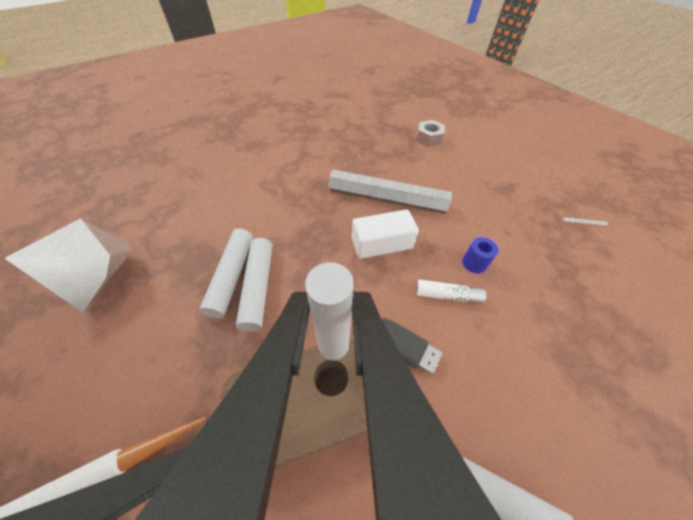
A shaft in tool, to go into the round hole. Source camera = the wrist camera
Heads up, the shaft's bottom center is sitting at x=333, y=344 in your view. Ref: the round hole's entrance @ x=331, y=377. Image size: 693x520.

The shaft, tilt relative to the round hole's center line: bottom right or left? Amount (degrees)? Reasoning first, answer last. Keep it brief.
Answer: Bottom at x=333, y=344
50 mm back along its center line: x=330, y=302
If it were straight, that would be at x=331, y=298
The difference has a component of 0.7 px left
At about 2.71 px/mm, that's 0.7 / 2.71 = 0.3 mm
Its top leans asin(0.3 / 50) = 0° that way
=> 0°

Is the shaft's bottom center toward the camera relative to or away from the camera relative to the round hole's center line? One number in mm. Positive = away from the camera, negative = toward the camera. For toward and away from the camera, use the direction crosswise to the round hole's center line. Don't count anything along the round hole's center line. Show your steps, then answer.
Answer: Bottom at x=333, y=344, round hole at x=331, y=377
Gap along the axis ≈ 15.4 mm
Pushed straight in, it lands at x=334, y=354
Its miss has a component of 22.8 px away from the camera
Scale that way ≈ 1.91 px/mm
Offset = 22.8 / 1.91 = 11.9 mm
=> 11.9

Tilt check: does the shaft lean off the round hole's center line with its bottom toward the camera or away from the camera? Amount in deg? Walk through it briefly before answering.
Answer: Bottom at x=333, y=344
50 mm back along its center line: x=330, y=302
If it were straight, that would be at x=331, y=298
The difference has a component of 3.6 px toward the camera
At about 2.44 px/mm, that's 3.6 / 2.44 = 1.5 mm
Its top leans asin(1.5 / 50) = 2° that way, so its bottom points away from the camera
=> away, 2°
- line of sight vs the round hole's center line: 13°
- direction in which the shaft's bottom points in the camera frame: [0.00, 0.57, 0.82]
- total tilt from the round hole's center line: 2°
